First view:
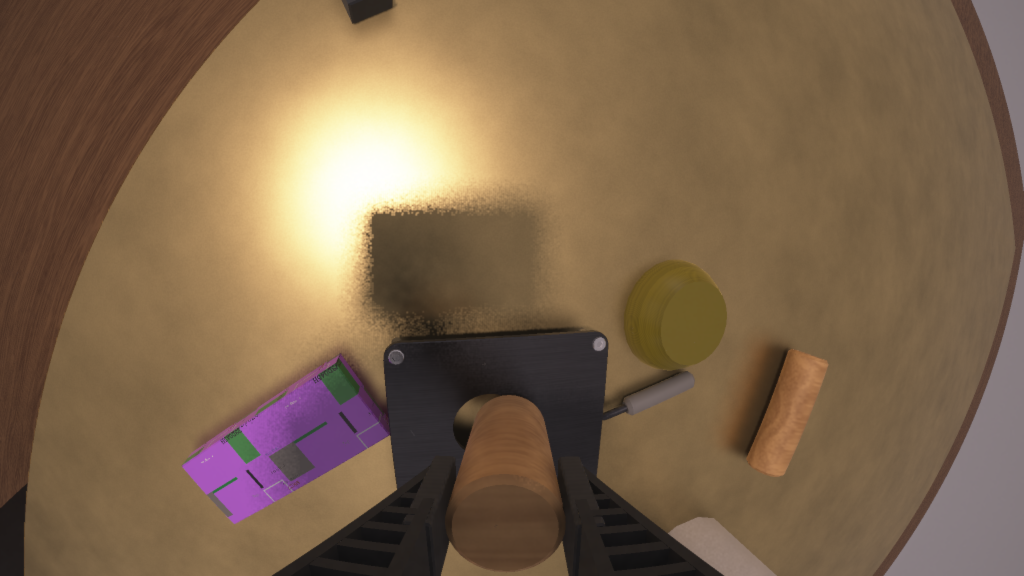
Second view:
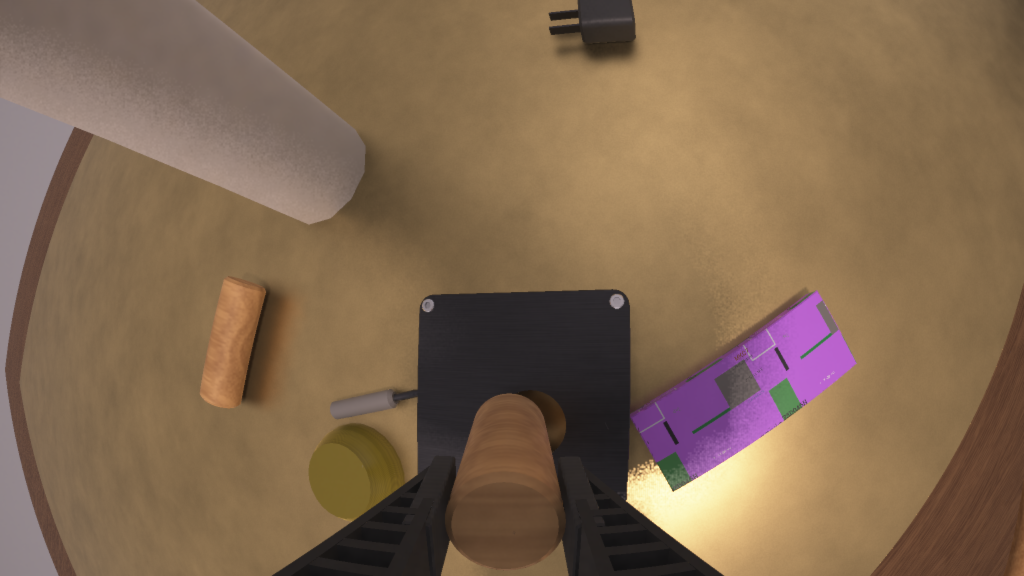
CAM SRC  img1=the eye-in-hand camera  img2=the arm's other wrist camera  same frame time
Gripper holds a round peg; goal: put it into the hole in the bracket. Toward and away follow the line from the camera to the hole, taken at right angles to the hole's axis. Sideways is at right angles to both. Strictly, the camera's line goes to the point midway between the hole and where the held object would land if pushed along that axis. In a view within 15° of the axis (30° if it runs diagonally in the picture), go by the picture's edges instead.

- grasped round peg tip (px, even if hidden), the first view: [509, 427]
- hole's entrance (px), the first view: [488, 426]
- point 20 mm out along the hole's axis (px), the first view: [498, 448]
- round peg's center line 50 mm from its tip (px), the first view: [507, 475]
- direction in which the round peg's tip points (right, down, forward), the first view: [0.00, 0.00, 1.00]
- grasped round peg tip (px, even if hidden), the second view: [509, 426]
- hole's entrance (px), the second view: [530, 425]
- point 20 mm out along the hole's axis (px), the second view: [519, 432]
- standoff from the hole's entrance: 0.42 cm
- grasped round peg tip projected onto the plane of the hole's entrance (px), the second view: [511, 425]
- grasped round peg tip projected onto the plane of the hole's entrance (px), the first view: [507, 423]

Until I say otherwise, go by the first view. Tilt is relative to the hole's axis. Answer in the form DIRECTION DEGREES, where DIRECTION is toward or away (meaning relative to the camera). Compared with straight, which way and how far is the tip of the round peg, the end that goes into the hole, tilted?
away 14

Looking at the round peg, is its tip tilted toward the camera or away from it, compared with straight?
away

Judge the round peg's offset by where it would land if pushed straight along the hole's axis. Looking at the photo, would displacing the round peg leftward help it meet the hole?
Yes

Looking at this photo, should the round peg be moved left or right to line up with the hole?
It should be moved left.

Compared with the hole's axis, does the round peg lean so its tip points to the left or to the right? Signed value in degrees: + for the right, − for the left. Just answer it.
10

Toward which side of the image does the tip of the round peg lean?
Right
